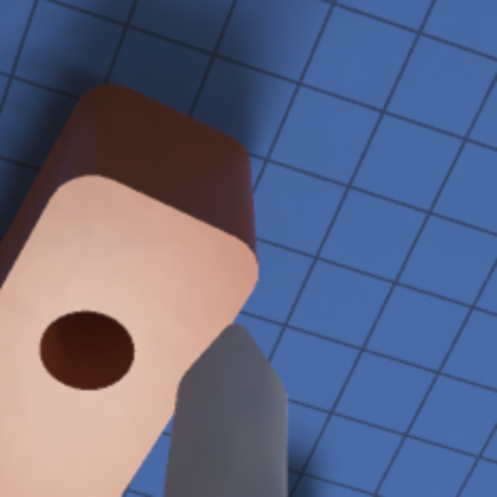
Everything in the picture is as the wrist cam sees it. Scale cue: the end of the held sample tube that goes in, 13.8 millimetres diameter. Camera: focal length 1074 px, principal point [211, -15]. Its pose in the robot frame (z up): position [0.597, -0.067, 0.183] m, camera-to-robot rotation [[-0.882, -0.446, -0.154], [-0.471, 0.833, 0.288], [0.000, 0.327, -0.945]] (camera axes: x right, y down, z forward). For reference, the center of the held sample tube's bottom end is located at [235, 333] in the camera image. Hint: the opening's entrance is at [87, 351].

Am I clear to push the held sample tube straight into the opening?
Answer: Not yet. Swing the held sample tube's tail end 4 degrees to the right, pivoting on its tip. Move the held sample tube 0.0212 m to the left and 0.0161 m further from the camera. Then slide it straight in.
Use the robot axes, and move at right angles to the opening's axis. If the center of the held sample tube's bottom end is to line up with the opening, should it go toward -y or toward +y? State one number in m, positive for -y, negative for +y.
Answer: -0.0232
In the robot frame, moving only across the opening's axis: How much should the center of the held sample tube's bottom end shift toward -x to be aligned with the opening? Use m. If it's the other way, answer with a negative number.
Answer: -0.0130
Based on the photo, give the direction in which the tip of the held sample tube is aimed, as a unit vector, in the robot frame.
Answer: [-0.05, -0.05, -1.00]
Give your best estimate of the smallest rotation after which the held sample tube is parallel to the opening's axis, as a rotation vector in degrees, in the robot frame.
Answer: [3, -3, 0]
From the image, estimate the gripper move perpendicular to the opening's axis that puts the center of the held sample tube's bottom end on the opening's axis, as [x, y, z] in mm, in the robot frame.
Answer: [13.0, 23.2, 0.0]
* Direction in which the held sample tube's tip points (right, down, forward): [0.06, -0.35, 0.93]
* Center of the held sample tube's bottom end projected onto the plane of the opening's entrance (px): [233, 270]
